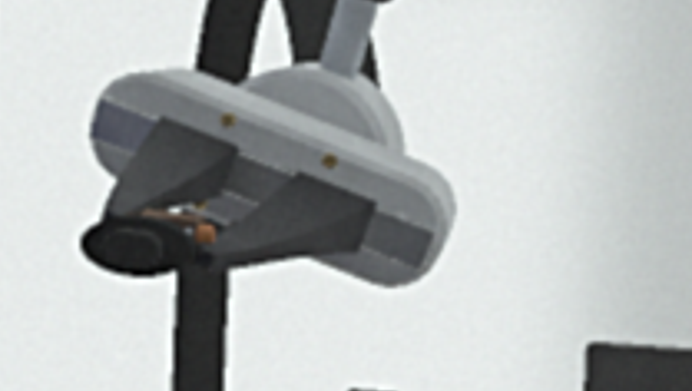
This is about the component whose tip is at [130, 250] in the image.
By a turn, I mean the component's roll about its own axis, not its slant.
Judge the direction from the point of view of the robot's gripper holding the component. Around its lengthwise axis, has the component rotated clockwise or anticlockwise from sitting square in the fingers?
clockwise

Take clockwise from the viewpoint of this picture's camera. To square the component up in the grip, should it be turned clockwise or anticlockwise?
clockwise

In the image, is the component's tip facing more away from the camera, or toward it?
toward

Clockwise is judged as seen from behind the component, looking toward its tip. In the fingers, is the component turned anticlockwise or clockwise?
clockwise
